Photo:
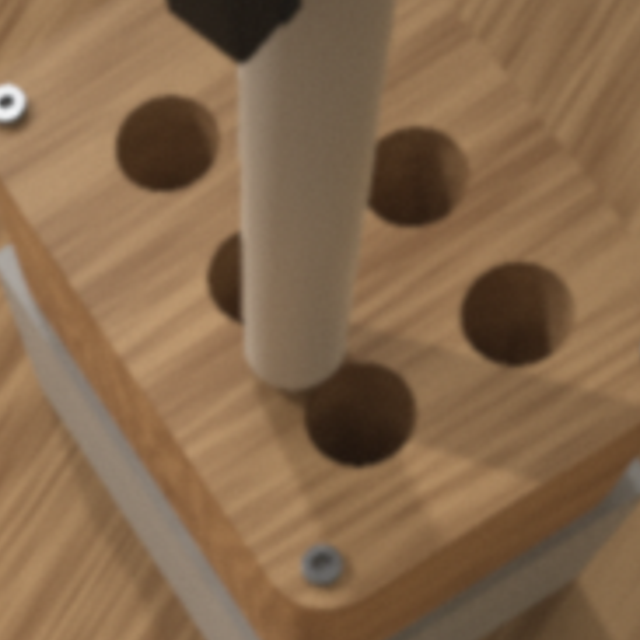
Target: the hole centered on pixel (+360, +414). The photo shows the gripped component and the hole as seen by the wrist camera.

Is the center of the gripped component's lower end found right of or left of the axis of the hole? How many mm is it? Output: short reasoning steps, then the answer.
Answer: Tip at x=295, y=346, hole at x=360, y=414
Gap along the axis ≈ 1.7 mm
Pushed straight in, it lands at x=294, y=355
Its miss has a component of 72.5 px left
Scale that way ≈ 8.72 px/mm
Offset = 72.5 / 8.72 = 8.3 mm
Answer: left, 8.3 mm

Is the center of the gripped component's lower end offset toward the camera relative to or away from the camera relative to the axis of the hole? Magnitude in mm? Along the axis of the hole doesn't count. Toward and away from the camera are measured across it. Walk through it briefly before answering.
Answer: Tip at x=295, y=346, hole at x=360, y=414
Gap along the axis ≈ 1.7 mm
Pushed straight in, it lands at x=294, y=355
Its miss has a component of 54.5 px away from the camera
Scale that way ≈ 8.23 px/mm
Offset = 54.5 / 8.23 = 6.6 mm
Answer: away, 6.6 mm
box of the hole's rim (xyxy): [303, 361, 417, 467]
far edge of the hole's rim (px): x=366, y=361
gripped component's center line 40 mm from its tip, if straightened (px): x=314, y=24
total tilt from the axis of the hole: 0°
